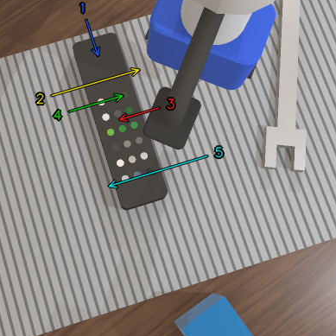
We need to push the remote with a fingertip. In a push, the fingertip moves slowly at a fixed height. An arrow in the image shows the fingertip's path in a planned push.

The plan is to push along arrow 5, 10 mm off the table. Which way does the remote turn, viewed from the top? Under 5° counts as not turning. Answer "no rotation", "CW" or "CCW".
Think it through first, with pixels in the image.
The push goes from [207, 156] to [109, 186].
In the image, it goes mostly left.
The center of mass is at [118, 119].
The push's line passes below the center of mass.
Pushing left, below the center of mass, turns it clockwise.
Answer: CW
